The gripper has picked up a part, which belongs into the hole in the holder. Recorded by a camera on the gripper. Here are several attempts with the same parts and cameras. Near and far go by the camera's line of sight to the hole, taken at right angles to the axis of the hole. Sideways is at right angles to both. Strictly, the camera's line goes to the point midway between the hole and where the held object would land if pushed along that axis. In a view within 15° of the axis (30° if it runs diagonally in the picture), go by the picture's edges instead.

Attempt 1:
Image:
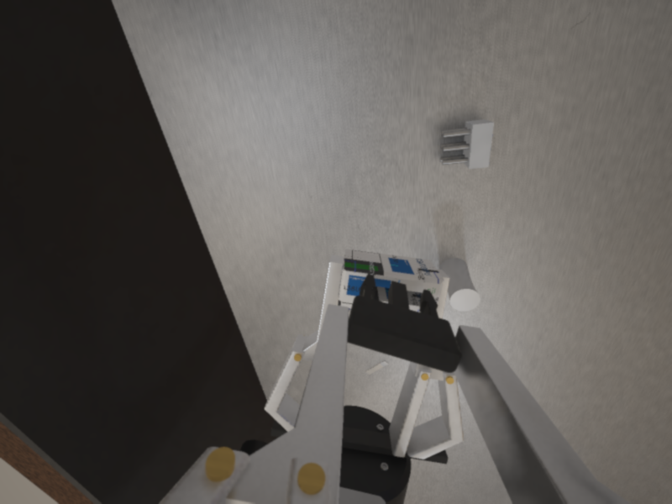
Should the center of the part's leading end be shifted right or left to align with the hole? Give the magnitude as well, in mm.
left, 2 mm
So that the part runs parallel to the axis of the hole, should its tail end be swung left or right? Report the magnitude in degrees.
right, 5°
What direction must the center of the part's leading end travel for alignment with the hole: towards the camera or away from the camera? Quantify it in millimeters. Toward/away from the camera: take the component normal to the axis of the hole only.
away, 6 mm

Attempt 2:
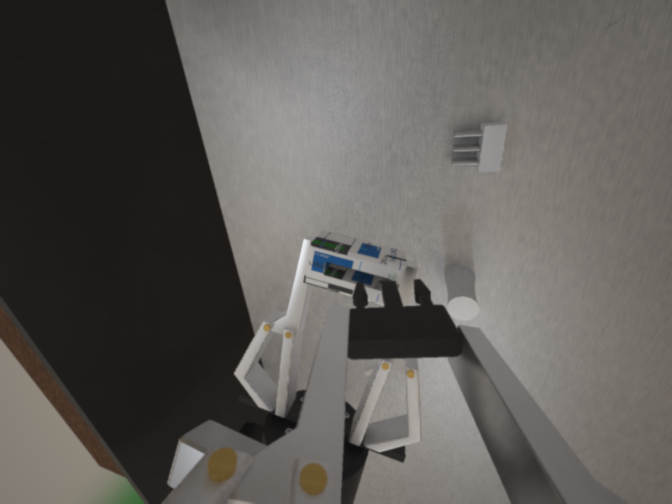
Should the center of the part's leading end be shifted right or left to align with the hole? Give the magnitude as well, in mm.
left, 17 mm
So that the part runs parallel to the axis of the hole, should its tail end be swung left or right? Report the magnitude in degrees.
left, 9°

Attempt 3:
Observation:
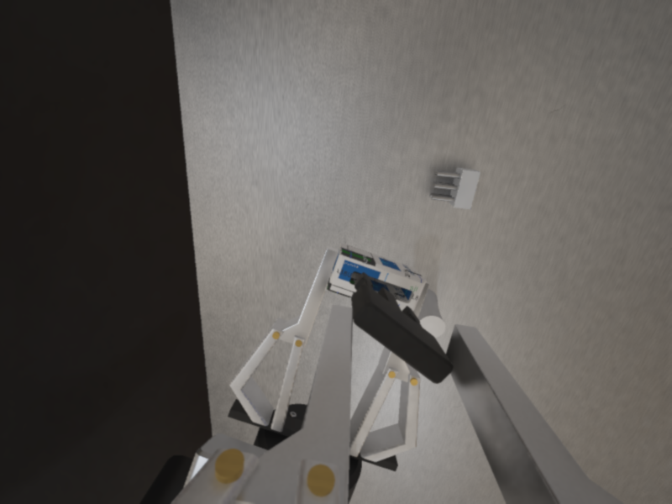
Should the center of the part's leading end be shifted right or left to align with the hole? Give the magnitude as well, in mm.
0 mm
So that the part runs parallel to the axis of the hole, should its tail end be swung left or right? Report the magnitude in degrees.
0°
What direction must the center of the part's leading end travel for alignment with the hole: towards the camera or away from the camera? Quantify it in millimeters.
away, 2 mm

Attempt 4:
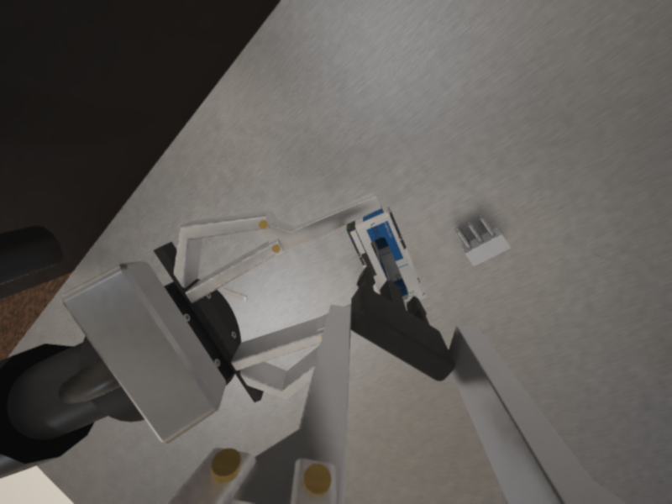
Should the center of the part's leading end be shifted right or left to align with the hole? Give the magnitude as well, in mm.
right, 3 mm
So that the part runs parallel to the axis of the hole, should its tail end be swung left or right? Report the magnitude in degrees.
0°
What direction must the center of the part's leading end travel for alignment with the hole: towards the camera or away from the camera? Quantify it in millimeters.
towards, 6 mm

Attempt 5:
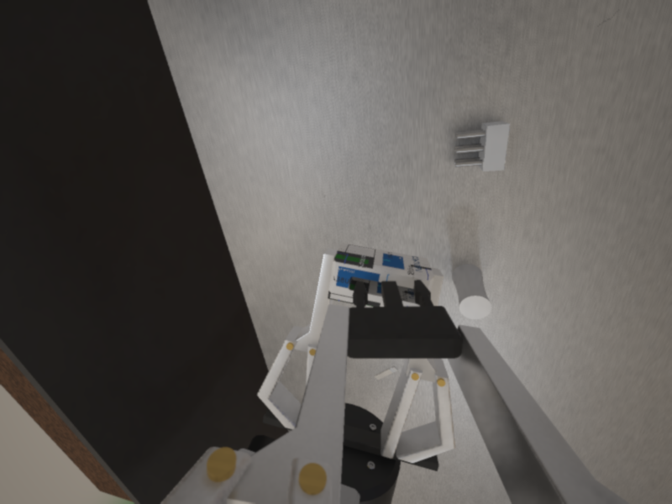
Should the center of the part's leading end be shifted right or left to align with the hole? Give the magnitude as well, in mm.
left, 2 mm
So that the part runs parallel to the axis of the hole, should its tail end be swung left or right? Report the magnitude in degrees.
left, 6°
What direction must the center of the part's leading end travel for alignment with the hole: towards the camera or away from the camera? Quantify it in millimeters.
away, 4 mm

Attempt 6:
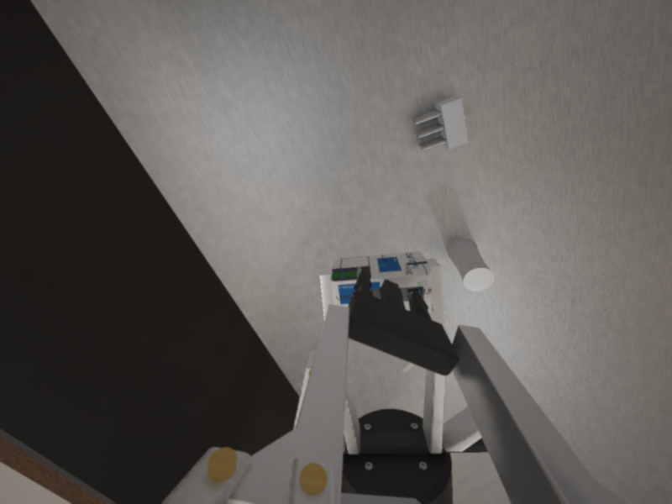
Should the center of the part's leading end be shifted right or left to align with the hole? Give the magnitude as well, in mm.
left, 1 mm
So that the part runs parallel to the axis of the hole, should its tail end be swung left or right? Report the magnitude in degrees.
0°
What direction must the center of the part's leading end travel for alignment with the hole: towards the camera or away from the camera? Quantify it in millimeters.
away, 6 mm

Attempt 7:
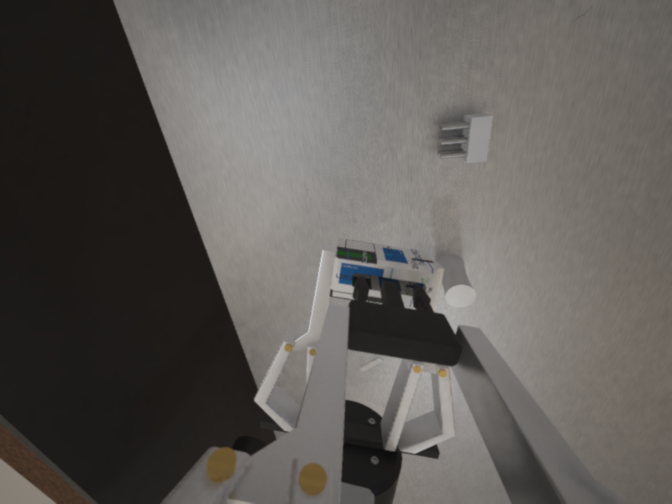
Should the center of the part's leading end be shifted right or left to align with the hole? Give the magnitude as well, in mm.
0 mm
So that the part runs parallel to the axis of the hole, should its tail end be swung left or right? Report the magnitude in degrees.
0°
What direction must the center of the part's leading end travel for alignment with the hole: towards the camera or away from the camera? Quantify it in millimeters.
0 mm

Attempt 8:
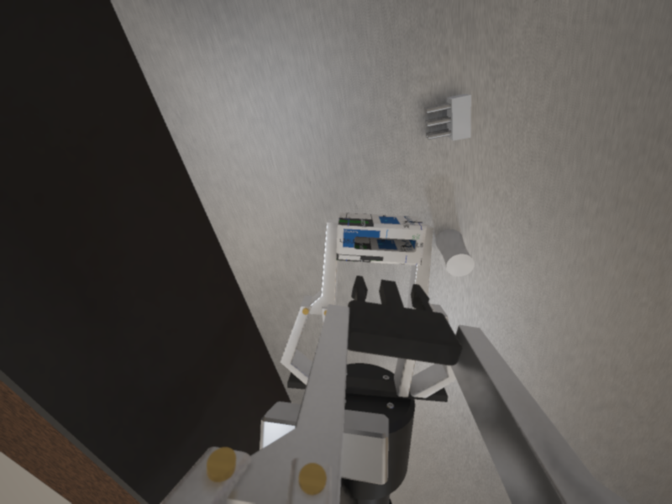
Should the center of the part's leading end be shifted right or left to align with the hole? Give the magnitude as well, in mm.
right, 5 mm
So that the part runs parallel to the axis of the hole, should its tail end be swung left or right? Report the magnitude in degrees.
left, 1°
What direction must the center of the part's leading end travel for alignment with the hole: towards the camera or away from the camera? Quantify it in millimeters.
towards, 11 mm
